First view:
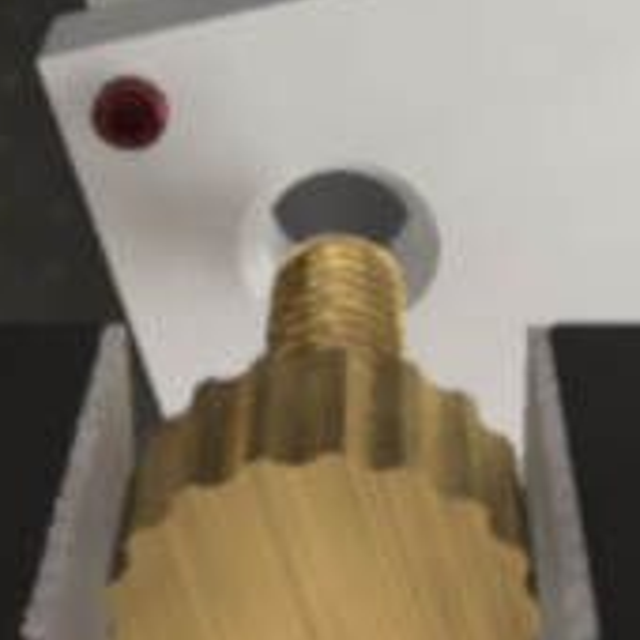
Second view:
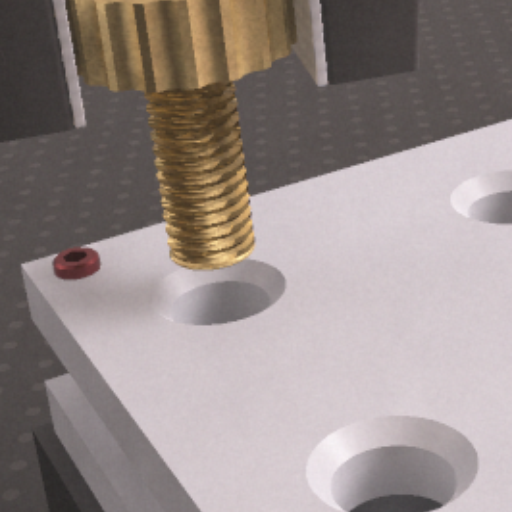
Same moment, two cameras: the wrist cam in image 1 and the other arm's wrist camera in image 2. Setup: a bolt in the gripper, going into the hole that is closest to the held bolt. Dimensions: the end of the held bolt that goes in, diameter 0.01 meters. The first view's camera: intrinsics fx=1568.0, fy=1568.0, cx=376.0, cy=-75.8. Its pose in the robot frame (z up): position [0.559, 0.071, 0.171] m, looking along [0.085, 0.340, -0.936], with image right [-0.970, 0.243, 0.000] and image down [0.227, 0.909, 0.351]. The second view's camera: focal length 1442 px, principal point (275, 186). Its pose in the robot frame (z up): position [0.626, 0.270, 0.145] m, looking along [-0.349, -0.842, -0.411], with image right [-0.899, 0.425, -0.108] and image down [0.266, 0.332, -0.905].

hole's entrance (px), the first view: (338, 249)
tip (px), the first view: (337, 289)
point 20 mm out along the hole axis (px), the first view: (331, 418)
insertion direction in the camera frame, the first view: [0.00, -0.35, 0.94]
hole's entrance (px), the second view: (217, 290)
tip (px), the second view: (212, 251)
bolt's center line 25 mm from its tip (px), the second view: (182, 39)
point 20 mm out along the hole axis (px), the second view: (194, 127)
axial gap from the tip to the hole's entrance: 5 mm
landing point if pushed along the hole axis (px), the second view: (218, 291)
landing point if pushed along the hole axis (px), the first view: (338, 251)
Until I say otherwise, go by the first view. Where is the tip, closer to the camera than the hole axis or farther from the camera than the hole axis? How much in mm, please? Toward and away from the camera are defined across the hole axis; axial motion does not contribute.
0 mm
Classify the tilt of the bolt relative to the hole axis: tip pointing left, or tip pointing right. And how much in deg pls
0°
